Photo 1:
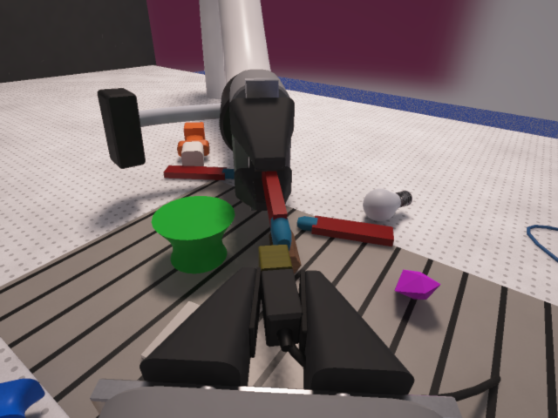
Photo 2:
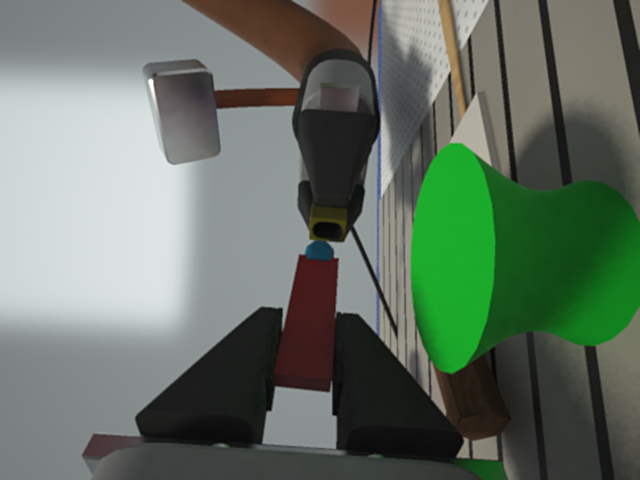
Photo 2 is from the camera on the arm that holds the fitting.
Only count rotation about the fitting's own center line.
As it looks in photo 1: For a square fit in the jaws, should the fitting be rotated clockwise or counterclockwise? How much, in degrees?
0°

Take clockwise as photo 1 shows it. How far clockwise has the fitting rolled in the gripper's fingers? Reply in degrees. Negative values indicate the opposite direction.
0

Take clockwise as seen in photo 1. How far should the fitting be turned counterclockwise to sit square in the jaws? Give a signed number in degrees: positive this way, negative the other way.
0
